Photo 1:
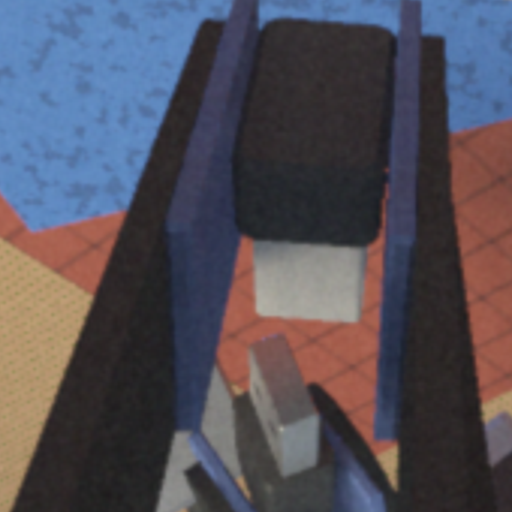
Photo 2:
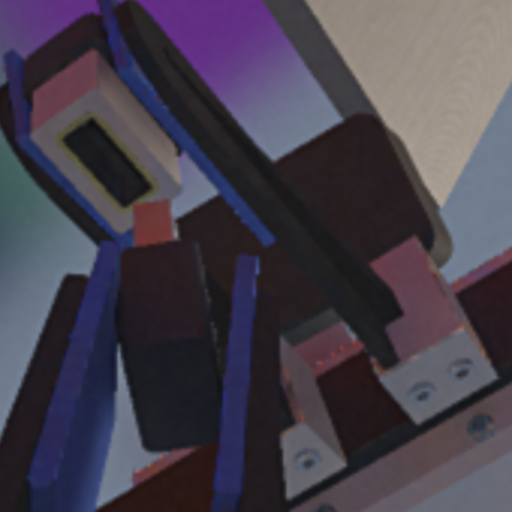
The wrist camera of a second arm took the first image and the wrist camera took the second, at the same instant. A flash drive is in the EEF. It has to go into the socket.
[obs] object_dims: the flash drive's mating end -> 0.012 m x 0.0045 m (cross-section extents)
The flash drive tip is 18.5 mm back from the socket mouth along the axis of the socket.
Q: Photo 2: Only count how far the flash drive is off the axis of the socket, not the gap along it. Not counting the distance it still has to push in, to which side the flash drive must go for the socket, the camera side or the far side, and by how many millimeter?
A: To the camera side, 1.9 mm.
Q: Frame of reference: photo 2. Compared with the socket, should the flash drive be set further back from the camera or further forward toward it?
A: Further forward
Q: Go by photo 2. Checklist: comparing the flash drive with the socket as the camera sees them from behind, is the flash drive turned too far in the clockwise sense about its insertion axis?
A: Yes
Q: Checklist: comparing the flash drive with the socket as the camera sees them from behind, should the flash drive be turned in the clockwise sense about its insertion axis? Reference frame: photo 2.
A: No
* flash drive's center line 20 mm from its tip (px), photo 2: [169, 336]
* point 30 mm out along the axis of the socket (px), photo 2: [115, 287]
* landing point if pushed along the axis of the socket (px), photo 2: [151, 174]
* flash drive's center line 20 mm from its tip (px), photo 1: [284, 460]
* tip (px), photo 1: [282, 378]
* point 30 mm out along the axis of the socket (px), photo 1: [316, 399]
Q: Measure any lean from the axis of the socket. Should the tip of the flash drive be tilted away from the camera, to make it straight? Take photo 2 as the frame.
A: No
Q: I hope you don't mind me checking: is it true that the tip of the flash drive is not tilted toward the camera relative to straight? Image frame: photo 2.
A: Yes
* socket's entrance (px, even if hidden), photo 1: [318, 248]
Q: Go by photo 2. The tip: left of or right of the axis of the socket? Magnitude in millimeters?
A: 5.4 mm right
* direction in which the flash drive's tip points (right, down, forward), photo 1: [0.11, -0.69, -0.71]
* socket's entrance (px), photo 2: [108, 164]
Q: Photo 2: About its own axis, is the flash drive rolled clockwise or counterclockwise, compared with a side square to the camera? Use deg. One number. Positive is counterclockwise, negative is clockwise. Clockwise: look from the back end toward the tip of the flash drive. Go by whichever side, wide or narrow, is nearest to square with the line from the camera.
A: +5
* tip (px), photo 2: [160, 245]
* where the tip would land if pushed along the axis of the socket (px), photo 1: [280, 280]
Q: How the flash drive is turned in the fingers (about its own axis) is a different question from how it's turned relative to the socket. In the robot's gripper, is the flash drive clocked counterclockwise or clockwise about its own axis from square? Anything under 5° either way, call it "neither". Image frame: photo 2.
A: counterclockwise
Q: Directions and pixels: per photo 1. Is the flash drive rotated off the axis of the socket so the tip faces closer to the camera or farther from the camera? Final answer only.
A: closer
